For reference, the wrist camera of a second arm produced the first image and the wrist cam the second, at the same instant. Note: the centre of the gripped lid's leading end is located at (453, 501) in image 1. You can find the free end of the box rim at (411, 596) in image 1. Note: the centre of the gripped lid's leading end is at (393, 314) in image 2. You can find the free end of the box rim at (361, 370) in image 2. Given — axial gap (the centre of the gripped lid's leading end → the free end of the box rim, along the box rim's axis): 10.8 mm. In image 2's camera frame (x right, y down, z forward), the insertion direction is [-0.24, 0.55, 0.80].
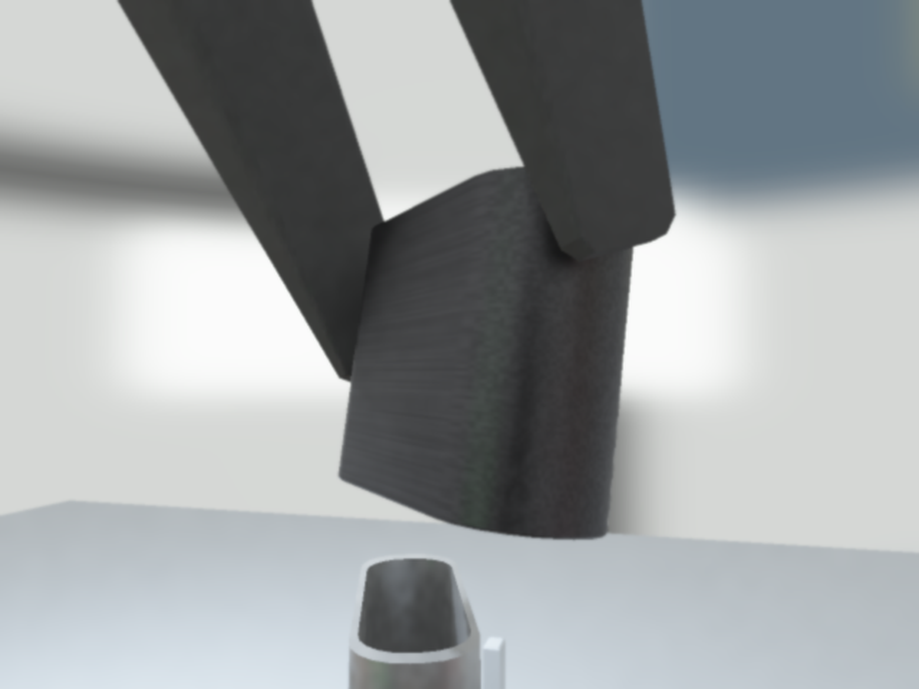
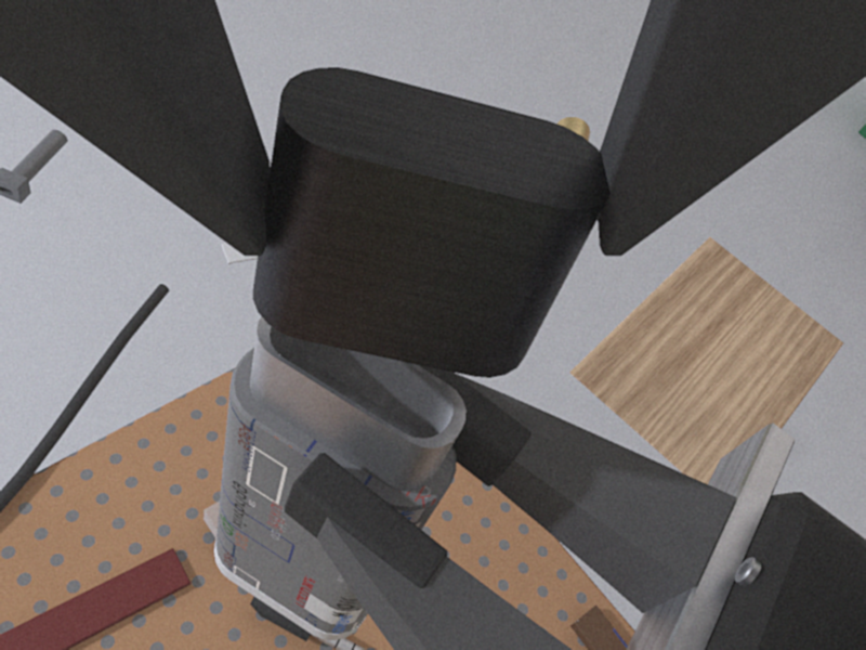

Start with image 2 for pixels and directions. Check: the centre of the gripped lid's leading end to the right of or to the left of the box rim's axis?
right

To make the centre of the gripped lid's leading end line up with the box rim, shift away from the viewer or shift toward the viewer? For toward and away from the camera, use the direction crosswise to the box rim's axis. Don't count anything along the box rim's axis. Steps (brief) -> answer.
Image 2: leading end at (393, 314), box rim at (361, 370)
Image 1: leading end at (453, 501), box rim at (411, 596)
Let g be the gap along the axis, d the offset away from image 2's camera, and s the offset to the right in image 2
s ≈ 1.8 mm
In image 2 it looks 9.6 mm out along the axis: 0.53 g + 0.85 d - 0.01 s = 9.6
In image 1 it looks 10.1 mm out along the axis: 0.95 g + 0.09 d - 0.29 s = 10.1
Solving: g = 10.7 mm, d = 4.6 mm
Answer: toward

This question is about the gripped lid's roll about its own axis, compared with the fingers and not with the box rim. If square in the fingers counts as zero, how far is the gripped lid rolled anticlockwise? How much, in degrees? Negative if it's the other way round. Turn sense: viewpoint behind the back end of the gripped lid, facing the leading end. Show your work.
Across its leading end, its midline runs from (254, 283) to (525, 343)
Square in the fingers, that would run from (253, 289) to (525, 337)
So it's rolled about 3° clockwise
Answer: -3

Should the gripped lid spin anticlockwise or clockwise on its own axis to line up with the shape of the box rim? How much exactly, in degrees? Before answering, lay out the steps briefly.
Across its leading end, its midline runs from (254, 283) to (525, 343)
Matched to the box rim, that would run from (276, 248) to (515, 382)
So it's rolled about 24° anticlockwise
Answer: 24° clockwise

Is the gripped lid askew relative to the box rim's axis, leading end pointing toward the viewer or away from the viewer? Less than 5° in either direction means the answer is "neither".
toward
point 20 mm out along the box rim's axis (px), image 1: (411, 421)
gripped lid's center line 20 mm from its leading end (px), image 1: (473, 330)
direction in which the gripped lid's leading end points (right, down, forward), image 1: [-0.12, 0.99, -0.11]
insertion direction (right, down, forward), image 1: [0.00, 1.00, -0.04]
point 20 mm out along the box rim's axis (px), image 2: (386, 297)
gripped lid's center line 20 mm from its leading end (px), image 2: (425, 215)
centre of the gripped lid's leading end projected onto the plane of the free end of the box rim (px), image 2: (380, 351)
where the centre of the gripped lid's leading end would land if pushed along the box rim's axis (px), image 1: (454, 596)
